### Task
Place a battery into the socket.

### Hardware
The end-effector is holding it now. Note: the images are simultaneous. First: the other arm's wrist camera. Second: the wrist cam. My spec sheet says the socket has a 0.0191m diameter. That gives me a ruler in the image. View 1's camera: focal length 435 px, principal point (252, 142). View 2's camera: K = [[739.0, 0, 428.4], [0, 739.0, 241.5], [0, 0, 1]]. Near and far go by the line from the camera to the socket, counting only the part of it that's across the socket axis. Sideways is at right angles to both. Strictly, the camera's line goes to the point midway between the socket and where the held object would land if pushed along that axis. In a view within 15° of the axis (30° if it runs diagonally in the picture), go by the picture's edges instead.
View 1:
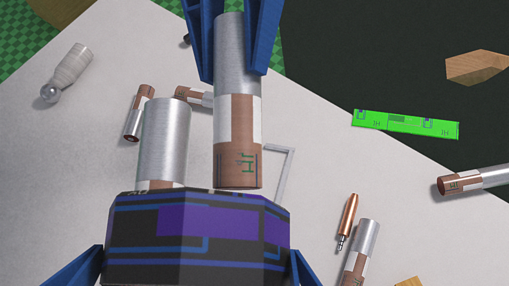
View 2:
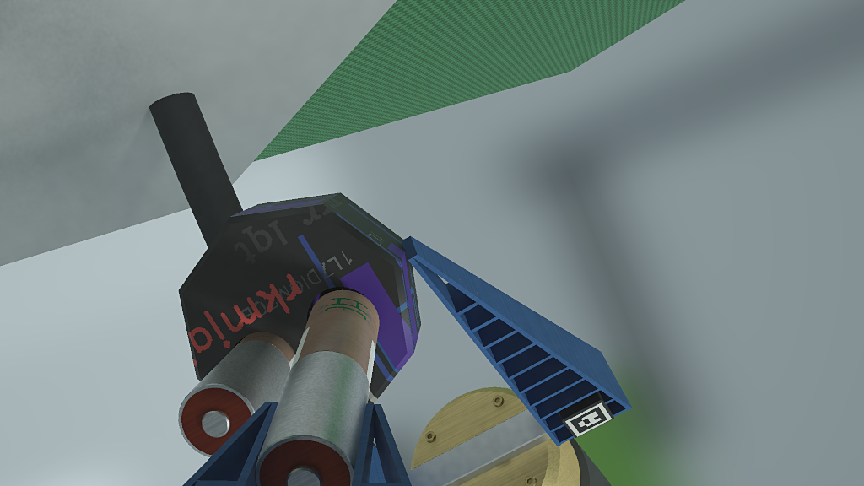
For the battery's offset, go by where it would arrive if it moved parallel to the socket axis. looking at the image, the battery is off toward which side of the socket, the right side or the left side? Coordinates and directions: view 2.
the right side

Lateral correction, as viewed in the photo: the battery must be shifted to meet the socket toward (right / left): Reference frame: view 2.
Left

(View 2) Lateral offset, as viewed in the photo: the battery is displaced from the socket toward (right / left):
Right

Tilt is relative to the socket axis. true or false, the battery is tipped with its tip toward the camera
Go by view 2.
true

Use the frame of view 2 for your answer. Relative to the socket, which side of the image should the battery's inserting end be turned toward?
Right

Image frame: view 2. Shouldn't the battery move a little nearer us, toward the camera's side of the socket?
No
